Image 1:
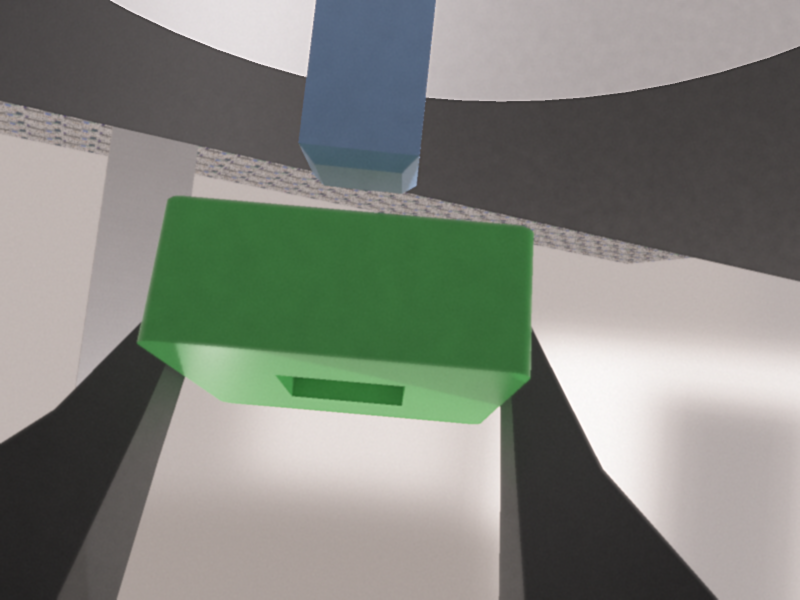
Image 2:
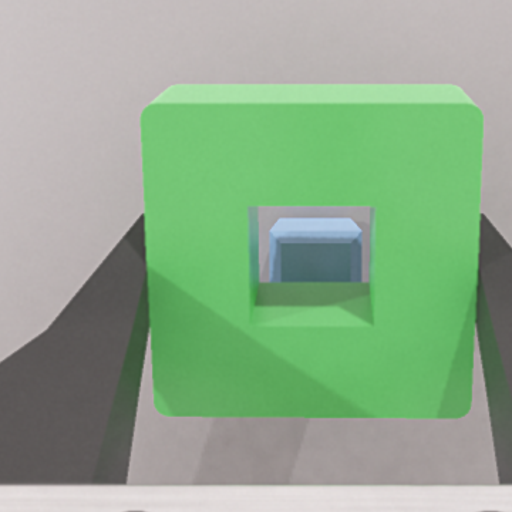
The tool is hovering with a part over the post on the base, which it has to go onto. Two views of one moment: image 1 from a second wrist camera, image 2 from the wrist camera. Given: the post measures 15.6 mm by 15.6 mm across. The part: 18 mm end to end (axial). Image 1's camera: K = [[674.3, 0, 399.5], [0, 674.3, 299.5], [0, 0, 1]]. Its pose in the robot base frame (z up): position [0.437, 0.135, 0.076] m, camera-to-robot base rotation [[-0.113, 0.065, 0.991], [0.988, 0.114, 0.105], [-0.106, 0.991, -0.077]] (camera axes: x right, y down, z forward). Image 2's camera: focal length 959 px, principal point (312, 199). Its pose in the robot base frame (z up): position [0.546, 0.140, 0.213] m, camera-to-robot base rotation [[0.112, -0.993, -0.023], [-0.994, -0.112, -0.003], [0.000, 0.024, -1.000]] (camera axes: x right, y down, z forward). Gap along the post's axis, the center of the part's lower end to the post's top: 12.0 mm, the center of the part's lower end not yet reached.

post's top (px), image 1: (360, 180)
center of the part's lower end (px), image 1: (356, 273)
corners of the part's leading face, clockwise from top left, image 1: (162, 192), (537, 225), (484, 325), (239, 304)
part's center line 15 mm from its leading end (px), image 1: (346, 370)
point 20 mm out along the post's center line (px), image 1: (344, 322)
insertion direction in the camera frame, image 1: [0.11, -0.99, 0.08]
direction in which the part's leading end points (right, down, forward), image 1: [0.08, -0.95, 0.30]
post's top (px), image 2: (315, 278)
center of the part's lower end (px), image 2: (314, 229)
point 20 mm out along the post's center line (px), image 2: (316, 292)
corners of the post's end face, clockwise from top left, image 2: (281, 243), (350, 243), (350, 312), (281, 312)
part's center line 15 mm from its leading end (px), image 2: (312, 260)
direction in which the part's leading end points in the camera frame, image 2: [0.02, -0.25, 0.97]
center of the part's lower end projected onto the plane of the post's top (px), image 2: (314, 225)
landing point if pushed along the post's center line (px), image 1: (365, 194)
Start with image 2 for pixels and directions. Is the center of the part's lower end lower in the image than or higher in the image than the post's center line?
higher
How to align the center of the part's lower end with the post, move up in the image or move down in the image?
down
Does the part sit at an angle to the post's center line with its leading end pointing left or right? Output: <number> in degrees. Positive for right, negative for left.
+1
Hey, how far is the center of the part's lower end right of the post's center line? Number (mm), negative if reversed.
-0.3
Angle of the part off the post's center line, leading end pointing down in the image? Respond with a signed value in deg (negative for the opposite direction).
-13
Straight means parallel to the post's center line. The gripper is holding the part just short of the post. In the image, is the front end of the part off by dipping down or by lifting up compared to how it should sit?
up
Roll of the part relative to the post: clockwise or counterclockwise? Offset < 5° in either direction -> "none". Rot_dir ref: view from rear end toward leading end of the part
none
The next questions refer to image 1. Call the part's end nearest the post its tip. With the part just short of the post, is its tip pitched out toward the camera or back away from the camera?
Back away from the camera
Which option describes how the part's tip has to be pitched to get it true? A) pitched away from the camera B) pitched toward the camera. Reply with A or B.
B
